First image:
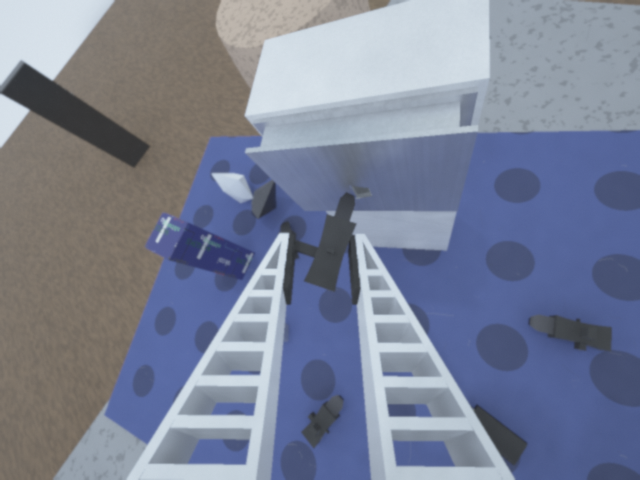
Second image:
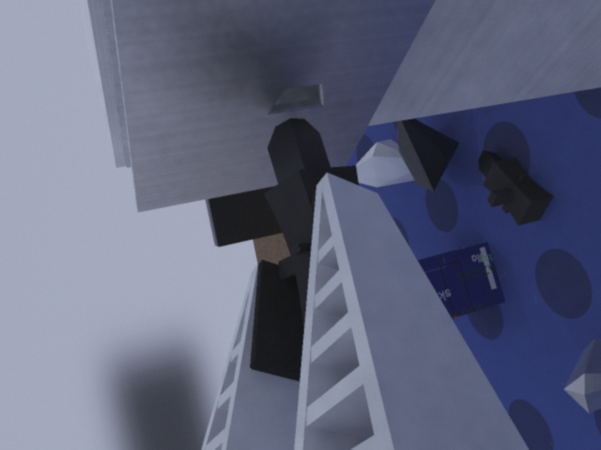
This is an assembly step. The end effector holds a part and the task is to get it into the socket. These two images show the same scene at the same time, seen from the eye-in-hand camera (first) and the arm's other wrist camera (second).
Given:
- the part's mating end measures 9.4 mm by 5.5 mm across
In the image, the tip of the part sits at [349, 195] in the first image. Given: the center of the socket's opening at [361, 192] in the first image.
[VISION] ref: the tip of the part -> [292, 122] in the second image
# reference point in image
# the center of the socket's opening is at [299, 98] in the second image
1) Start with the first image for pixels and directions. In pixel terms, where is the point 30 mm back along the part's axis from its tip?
[323, 276]
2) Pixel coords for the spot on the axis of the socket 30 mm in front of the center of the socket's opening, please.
[351, 275]
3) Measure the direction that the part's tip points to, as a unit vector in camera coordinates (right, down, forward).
[0.32, -0.93, 0.17]
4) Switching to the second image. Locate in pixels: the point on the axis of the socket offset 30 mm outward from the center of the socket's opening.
[363, 259]
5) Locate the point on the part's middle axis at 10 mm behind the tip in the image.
[309, 176]
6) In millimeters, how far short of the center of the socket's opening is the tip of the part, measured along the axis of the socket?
1.9 mm
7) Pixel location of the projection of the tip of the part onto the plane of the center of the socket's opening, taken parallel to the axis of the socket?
[288, 113]
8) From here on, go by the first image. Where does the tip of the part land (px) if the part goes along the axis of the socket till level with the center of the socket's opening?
[350, 190]
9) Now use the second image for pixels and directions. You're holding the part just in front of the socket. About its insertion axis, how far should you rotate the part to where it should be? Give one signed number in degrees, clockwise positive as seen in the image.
-20.0°
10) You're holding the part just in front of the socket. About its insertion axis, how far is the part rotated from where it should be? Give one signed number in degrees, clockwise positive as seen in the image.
+20.0°
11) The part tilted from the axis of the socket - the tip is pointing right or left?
Right
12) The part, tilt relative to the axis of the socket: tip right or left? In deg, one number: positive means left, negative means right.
-3.6
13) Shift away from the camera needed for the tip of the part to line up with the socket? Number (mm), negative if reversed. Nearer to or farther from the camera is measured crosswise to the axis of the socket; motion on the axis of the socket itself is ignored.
-2.9
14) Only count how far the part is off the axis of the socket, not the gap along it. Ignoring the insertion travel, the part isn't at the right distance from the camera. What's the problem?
It's too far from the camera.
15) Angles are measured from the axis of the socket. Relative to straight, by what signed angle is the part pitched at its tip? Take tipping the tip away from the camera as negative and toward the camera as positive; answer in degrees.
+10.3°
